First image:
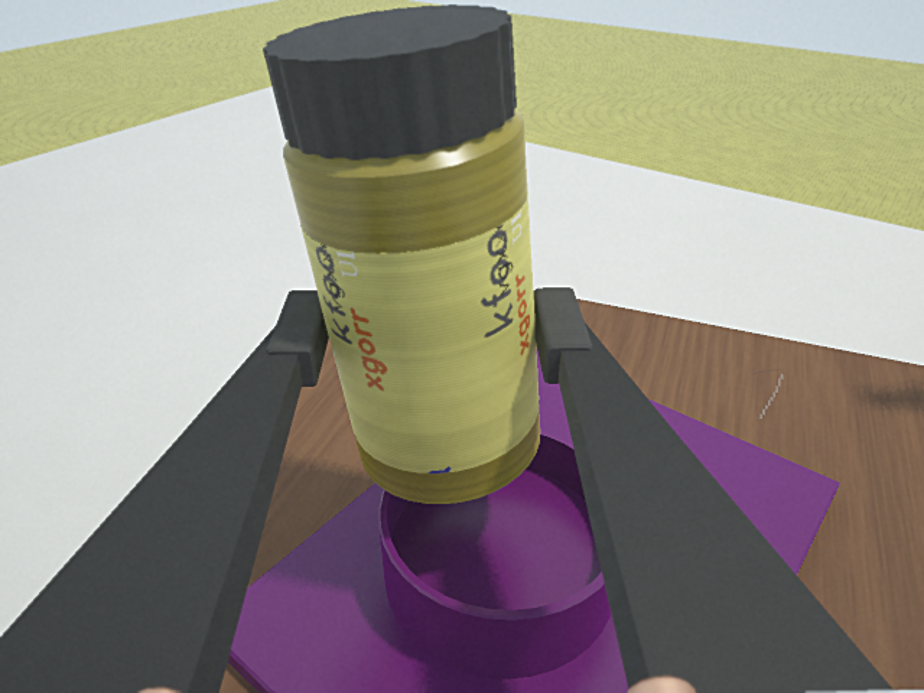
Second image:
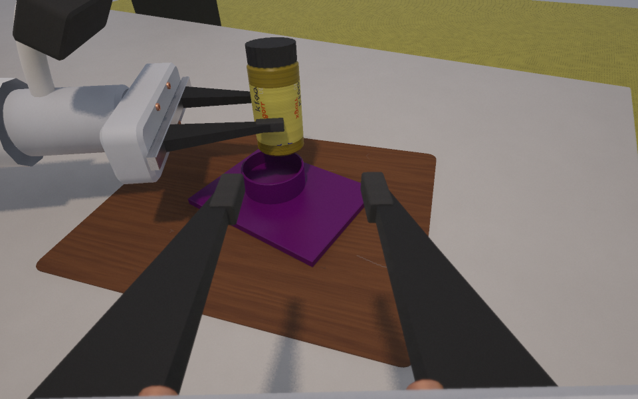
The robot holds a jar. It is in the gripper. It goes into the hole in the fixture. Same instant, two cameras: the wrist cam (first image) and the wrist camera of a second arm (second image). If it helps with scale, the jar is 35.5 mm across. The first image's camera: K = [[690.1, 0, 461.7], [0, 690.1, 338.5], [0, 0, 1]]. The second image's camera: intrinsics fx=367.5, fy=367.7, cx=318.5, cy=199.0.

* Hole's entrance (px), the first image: [502, 506]
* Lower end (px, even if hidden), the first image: [450, 442]
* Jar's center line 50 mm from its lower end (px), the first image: [414, 207]
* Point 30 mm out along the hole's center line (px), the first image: [508, 387]
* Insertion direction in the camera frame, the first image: [0.00, 0.82, 0.57]
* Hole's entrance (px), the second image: [272, 165]
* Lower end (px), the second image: [281, 146]
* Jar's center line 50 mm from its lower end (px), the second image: [274, 82]
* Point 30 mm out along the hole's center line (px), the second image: [267, 131]
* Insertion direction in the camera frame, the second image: [0.04, 0.76, 0.65]
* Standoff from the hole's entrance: 10 mm
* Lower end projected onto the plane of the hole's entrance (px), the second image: [282, 157]
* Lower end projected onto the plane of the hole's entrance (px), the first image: [451, 476]

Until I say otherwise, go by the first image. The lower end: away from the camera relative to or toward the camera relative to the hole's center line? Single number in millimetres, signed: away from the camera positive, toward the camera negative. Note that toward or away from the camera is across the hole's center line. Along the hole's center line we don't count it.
8

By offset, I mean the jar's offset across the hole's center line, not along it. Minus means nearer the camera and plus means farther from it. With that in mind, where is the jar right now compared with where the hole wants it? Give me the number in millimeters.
+8 mm

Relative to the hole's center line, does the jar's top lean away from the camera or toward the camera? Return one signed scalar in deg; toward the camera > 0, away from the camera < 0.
0

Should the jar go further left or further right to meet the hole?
right

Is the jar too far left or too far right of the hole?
left

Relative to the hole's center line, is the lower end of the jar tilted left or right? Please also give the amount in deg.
Right, 6 degrees

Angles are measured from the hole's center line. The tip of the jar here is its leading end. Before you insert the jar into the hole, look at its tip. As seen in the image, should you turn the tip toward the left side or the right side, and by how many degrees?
The left side, 6 degrees
